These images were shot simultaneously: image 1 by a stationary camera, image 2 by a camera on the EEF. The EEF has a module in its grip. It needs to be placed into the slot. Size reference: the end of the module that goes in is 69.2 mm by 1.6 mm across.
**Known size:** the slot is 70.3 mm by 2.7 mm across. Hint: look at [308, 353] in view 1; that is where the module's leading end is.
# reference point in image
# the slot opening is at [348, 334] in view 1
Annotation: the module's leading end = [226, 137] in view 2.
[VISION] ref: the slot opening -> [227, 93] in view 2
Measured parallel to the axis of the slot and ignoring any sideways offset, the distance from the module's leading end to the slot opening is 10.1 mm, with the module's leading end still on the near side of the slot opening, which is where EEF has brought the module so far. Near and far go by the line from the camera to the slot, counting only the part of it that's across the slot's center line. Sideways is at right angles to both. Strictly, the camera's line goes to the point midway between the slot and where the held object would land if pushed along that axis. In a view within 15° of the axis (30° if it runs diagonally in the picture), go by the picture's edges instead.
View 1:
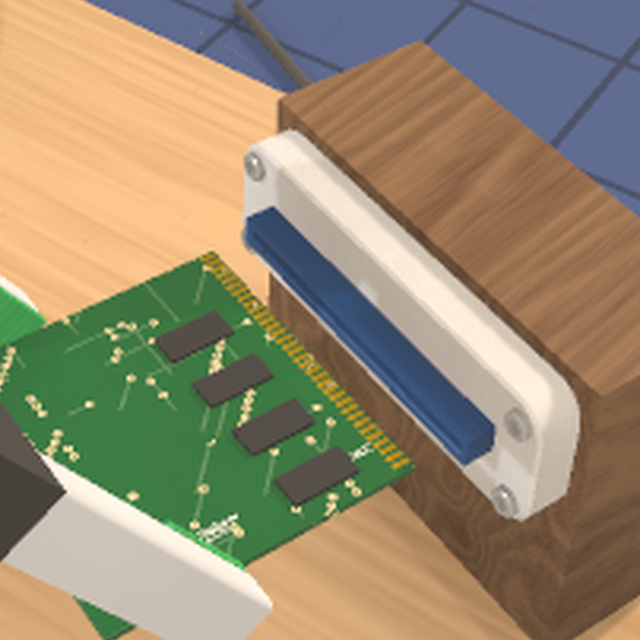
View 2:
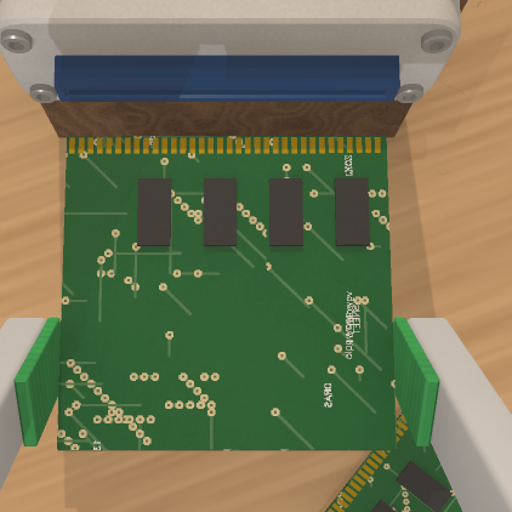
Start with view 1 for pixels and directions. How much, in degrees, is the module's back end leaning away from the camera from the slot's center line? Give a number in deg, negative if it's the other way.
0
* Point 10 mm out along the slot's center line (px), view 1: [309, 354]
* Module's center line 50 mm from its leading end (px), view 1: [92, 462]
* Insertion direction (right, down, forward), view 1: [0.82, -0.31, 0.49]
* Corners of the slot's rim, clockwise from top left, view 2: [67, 90], [386, 90], [384, 96], [70, 96]
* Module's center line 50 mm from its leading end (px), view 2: [226, 365]
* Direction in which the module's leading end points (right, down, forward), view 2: [0.00, -0.99, 0.14]
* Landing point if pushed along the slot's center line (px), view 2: [226, 93]
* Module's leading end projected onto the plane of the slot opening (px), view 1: [348, 333]
